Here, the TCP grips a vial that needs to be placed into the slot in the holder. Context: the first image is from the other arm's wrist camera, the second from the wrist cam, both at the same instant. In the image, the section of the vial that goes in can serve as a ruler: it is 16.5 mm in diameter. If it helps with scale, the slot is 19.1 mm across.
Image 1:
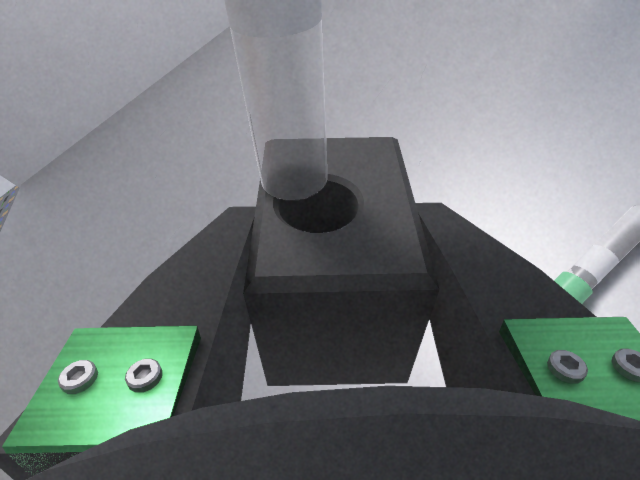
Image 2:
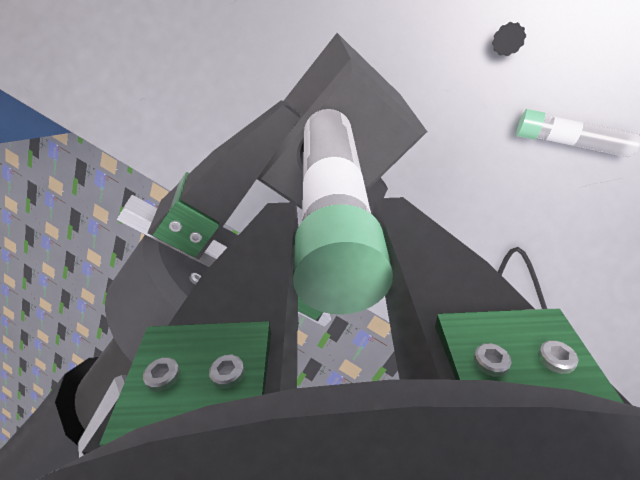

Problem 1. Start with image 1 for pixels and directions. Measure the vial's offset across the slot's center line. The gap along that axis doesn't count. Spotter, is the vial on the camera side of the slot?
No
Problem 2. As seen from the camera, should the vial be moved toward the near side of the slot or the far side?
near
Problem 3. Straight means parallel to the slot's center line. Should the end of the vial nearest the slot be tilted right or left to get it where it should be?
left
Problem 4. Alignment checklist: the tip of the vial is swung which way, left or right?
right
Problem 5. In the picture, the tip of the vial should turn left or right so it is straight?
left
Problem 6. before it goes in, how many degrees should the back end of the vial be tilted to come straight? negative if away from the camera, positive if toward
-2°
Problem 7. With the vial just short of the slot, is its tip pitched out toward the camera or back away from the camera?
Back away from the camera
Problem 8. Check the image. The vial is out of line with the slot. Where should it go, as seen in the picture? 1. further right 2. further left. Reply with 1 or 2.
1
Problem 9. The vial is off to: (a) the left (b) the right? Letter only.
a
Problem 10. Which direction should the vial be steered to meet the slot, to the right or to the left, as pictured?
It should be steered to the right.
